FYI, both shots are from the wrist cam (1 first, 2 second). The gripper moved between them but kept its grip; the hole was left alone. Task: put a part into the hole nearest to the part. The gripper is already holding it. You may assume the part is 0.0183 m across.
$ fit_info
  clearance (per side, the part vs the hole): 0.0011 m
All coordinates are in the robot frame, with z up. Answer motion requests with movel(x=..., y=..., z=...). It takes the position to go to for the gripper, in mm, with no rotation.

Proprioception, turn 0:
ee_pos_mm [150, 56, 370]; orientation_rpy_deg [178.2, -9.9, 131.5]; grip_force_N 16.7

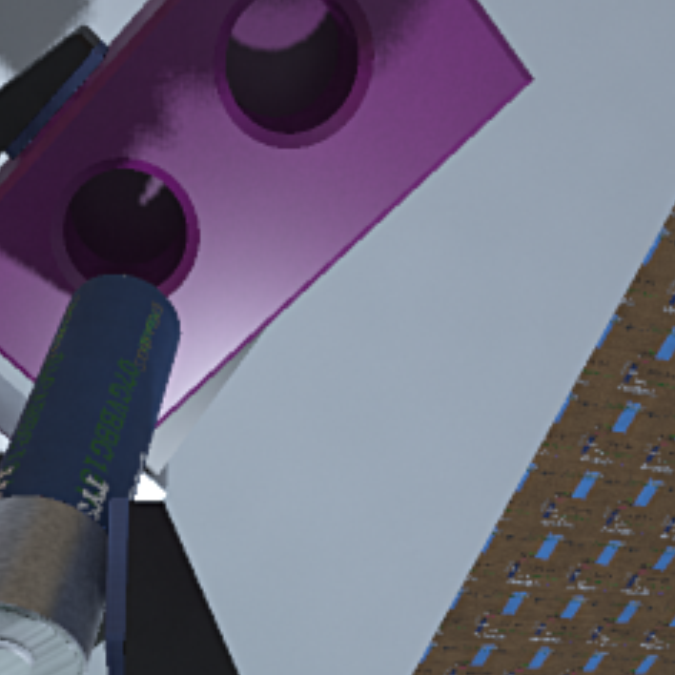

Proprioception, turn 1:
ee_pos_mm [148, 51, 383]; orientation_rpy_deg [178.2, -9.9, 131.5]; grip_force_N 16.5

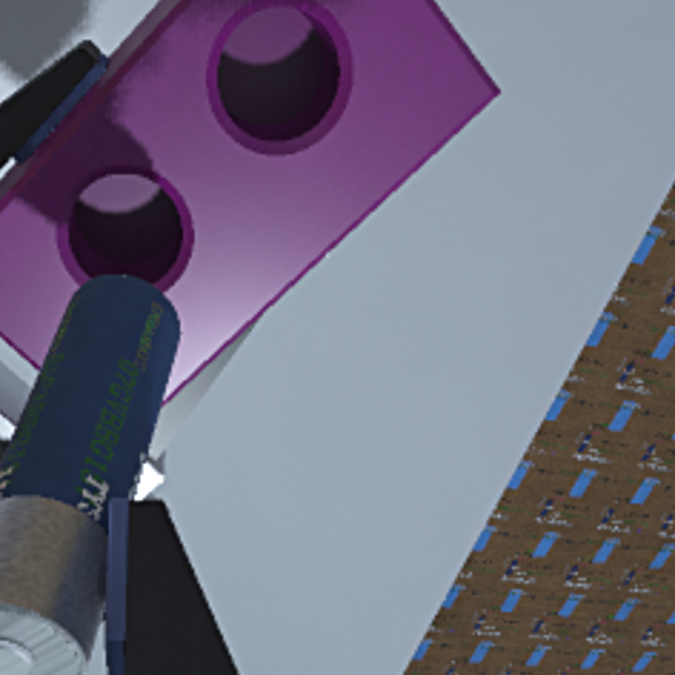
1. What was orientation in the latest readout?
[178.2, -9.9, 131.5]
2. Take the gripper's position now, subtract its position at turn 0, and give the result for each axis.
[-2, -5, 13]
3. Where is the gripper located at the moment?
[148, 51, 383]
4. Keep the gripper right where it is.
movel(x=148, y=51, z=383)
